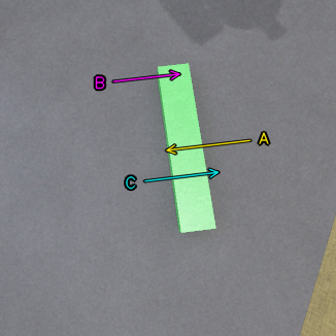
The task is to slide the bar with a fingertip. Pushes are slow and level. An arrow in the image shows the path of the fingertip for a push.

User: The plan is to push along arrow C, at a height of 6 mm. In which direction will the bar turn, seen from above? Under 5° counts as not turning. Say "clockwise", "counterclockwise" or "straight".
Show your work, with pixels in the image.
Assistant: The push goes from [144, 181] to [217, 172].
In the image, it goes mostly right.
The center of mass is at [184, 144].
The push's line passes below the center of mass.
Pushing right, below the center of mass, turns it counterclockwise.
Answer: counterclockwise
